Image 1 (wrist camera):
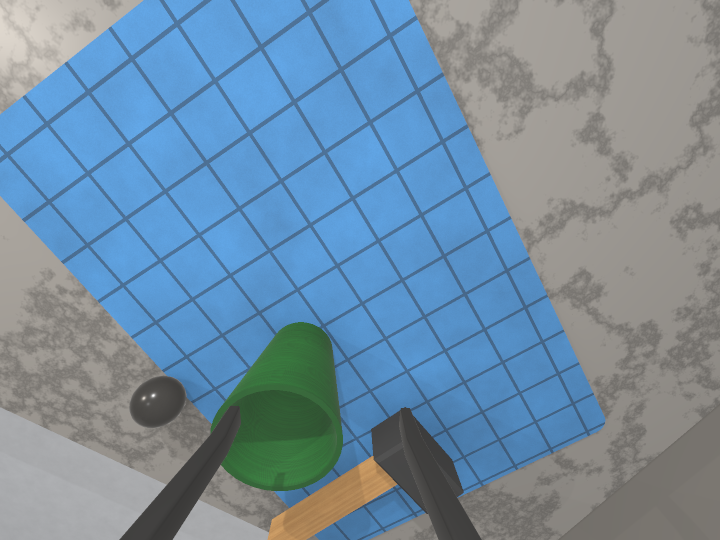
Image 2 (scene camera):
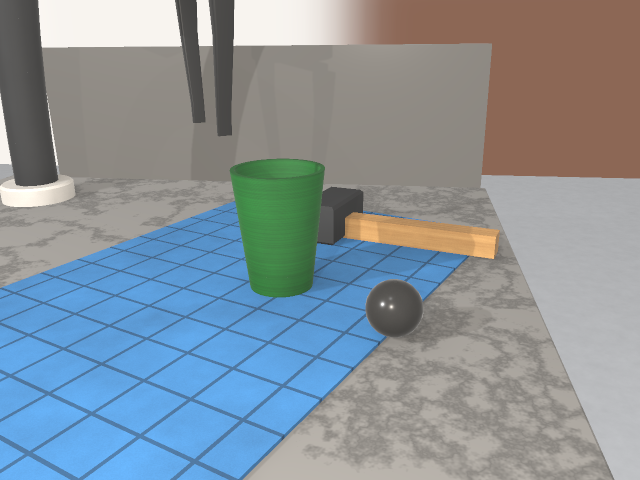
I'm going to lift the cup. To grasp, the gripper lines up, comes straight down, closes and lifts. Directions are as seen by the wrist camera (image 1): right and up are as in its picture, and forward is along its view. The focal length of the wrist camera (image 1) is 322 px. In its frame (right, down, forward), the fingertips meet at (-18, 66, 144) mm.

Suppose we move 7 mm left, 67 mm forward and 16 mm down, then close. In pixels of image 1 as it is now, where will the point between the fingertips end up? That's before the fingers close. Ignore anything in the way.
(322, 393)

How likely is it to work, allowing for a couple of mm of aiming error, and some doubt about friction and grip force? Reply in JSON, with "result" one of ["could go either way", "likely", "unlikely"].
{"result": "likely"}
